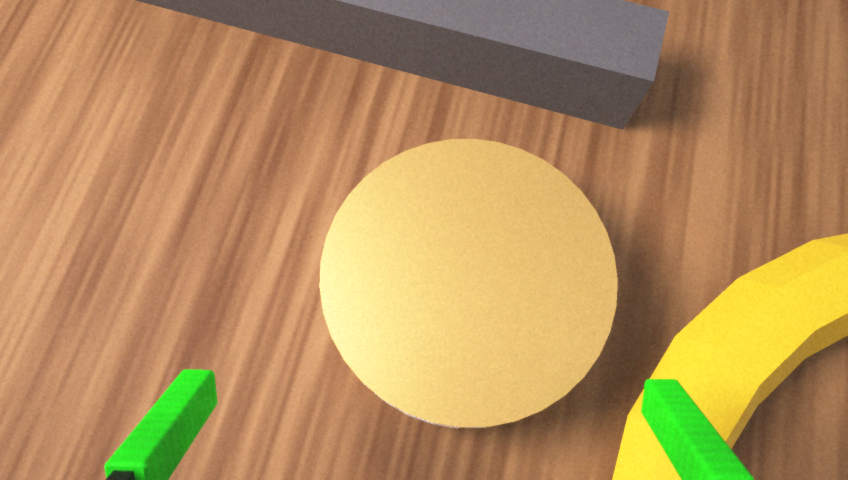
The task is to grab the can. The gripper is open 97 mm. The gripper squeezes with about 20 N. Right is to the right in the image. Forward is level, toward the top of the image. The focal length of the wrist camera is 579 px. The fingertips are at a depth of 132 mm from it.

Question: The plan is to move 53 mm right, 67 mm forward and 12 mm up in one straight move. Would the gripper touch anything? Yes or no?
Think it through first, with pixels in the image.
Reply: Path of the gripper's tip: (428, 391) to (645, 104)
Height above the table: 59 mm to 71 mm
Nothing is in the way.
Answer: No

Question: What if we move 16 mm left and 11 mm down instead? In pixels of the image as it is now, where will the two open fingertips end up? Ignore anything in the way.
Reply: (169, 390) and (561, 398)

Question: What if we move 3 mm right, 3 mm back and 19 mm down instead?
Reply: (252, 404) and (629, 412)

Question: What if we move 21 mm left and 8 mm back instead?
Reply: (117, 421) and (549, 430)

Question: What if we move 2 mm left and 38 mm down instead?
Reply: (253, 396) and (587, 403)

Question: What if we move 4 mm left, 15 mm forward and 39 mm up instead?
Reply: (123, 284) and (687, 294)

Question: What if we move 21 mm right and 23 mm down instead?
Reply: (325, 393) and (691, 401)
